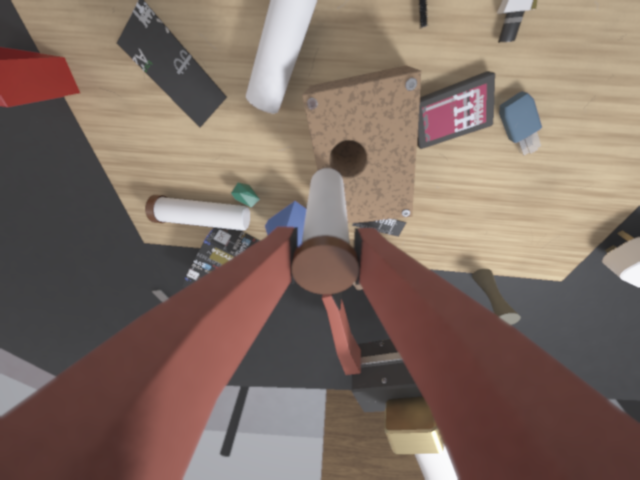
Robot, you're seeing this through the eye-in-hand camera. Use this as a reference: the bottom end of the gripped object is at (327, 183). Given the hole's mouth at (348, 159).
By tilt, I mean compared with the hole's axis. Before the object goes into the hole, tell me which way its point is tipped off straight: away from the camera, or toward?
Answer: Away
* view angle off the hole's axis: 21 degrees
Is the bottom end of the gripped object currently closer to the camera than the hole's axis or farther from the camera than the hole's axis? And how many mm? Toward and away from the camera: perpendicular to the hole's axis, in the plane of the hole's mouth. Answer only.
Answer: 19 mm farther
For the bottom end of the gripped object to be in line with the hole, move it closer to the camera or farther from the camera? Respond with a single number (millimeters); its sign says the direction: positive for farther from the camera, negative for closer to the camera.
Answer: -19
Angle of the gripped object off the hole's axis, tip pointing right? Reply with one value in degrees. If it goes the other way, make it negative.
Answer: -3
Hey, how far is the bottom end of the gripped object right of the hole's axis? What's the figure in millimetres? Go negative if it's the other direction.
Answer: -14
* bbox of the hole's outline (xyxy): [329, 140, 367, 177]
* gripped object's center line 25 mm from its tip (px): (326, 198)
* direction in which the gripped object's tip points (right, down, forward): [0.03, -0.59, 0.80]
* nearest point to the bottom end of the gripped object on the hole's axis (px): (348, 160)
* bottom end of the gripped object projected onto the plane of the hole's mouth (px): (327, 183)
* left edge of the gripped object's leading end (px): (312, 183)
